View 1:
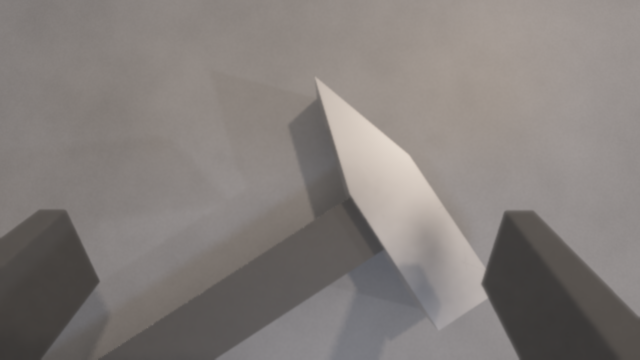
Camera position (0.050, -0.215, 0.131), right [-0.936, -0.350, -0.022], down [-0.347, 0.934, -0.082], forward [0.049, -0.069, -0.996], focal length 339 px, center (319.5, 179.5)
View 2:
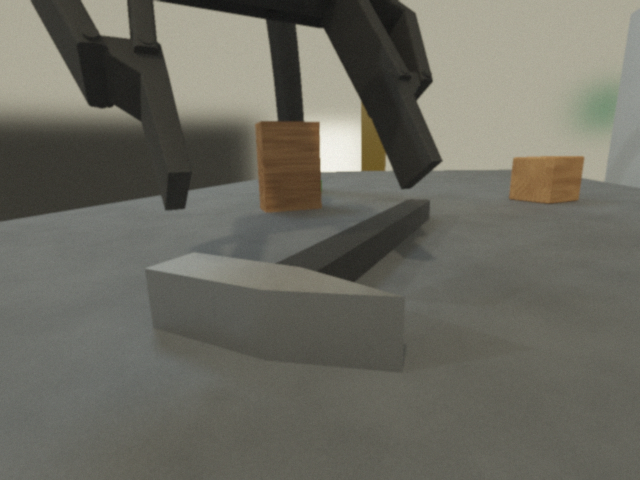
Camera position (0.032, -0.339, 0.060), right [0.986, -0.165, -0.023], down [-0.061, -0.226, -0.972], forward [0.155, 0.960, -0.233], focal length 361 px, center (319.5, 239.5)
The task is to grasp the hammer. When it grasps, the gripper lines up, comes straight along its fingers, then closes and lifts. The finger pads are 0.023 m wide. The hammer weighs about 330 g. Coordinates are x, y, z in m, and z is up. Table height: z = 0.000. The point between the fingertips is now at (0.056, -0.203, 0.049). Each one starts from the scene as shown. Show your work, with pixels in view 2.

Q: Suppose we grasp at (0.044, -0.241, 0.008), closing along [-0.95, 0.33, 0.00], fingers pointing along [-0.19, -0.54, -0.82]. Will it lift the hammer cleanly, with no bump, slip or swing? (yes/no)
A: Open fingertips: (160, 324) and (478, 343)
Their height above the table: 0.008 m
Way in: a finger hits the hammer at (178, 259).
Answer: no

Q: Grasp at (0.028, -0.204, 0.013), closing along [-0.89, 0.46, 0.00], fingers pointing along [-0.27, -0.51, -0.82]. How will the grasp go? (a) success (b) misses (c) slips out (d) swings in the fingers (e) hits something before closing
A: Open fingertips: (151, 271) and (378, 293)
Their height above the table: 0.013 m
Way in: clear.
The fingers overlap it by 0.013 m from their tips.
Width at the pads: 0.053 m
Once gripped, the pads press on it about 10° from head-on.
Weight: about 330 g
Center of mass: (281, 286)
The pads can hold that.
Answer: a
